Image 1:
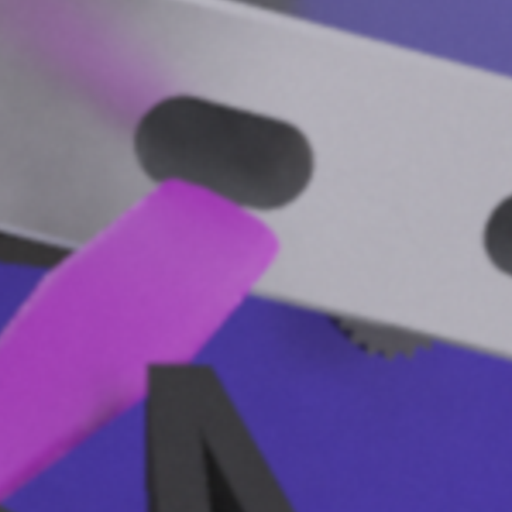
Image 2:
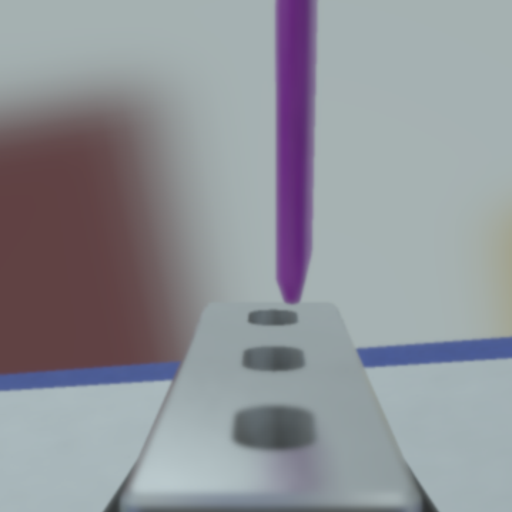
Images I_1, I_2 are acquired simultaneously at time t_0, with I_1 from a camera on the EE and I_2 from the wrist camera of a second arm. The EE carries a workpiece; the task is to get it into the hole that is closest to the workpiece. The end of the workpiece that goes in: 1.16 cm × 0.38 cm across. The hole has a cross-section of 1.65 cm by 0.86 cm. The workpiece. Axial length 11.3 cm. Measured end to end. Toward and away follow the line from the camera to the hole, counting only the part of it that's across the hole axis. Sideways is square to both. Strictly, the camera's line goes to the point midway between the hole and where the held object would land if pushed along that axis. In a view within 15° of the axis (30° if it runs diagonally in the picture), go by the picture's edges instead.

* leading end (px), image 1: (225,214)
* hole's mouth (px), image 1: (224,153)
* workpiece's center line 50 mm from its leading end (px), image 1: (60,374)
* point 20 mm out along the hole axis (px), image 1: (252,224)
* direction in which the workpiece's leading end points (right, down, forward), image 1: [0.26, -0.28, 0.93]
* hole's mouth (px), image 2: (273,358)
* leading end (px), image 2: (294,291)
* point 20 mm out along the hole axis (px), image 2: (273,210)
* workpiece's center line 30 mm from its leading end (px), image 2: (296,60)
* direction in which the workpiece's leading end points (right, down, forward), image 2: [0.01, 0.81, 0.59]
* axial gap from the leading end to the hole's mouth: 9 mm
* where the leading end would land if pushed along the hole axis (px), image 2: (293,358)
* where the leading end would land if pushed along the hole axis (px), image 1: (214,182)
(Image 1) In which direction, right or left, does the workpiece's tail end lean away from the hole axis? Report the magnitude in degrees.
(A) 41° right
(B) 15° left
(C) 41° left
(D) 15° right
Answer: B
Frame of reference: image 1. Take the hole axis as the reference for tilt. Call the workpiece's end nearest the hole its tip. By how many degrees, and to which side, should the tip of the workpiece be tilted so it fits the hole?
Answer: 15° to the left
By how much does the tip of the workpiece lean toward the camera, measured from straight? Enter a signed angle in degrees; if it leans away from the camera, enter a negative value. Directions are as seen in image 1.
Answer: -12°
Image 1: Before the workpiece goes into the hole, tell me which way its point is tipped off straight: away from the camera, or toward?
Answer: Away
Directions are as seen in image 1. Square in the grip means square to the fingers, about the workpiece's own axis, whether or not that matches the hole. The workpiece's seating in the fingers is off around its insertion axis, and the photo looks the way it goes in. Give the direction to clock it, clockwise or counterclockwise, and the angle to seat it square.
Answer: counterclockwise, 25°
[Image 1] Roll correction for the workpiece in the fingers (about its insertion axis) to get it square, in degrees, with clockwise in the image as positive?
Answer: -25°
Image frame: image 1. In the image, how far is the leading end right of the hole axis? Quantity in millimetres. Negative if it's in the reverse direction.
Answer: -2
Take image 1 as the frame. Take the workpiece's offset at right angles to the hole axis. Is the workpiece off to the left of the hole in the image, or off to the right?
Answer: It's off to the left.
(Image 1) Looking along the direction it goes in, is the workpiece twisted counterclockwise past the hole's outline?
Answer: No.
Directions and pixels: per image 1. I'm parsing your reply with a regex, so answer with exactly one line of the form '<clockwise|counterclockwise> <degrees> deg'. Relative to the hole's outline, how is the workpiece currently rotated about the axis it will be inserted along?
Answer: clockwise 8 deg
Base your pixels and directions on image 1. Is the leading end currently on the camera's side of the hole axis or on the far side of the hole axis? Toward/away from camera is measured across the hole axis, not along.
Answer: far side
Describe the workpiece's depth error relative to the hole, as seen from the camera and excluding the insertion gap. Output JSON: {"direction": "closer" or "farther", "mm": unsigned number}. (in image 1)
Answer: {"direction": "farther", "mm": 2}
